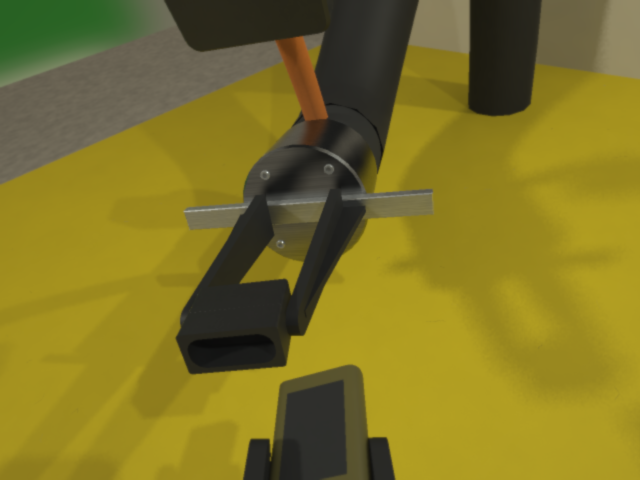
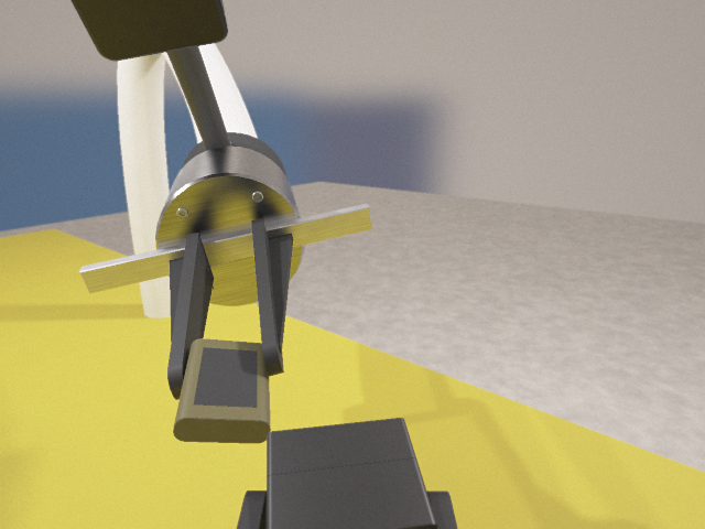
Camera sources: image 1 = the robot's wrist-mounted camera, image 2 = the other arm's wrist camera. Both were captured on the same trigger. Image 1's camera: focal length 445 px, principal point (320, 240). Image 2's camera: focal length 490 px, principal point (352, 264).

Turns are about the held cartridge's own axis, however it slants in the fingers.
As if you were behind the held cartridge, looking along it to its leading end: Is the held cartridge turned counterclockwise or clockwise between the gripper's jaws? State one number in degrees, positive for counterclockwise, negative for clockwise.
21
